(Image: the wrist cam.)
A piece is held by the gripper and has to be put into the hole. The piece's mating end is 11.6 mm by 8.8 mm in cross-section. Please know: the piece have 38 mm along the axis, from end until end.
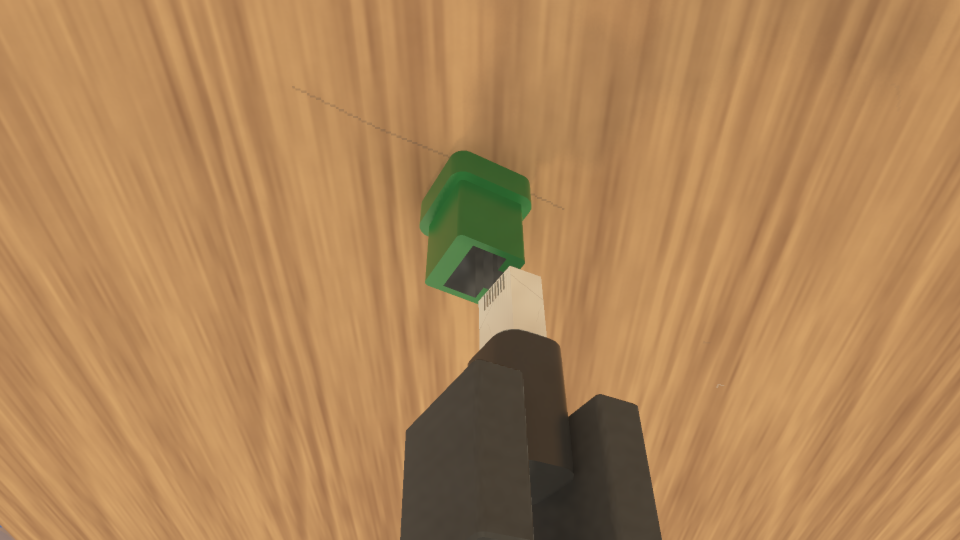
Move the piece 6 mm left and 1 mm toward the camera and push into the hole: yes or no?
No. Tilt the piece's rear end 4.6° toward the camera, pivoting on its tip. Then make that move, and slide it straight in.
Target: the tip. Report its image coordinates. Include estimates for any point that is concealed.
(509, 288)
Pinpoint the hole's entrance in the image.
(474, 272)
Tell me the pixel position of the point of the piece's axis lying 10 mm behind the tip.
(511, 332)
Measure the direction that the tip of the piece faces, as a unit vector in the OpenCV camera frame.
[-0.01, -0.76, 0.65]
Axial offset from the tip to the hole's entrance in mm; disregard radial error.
3 mm
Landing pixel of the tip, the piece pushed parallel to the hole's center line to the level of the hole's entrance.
(508, 275)
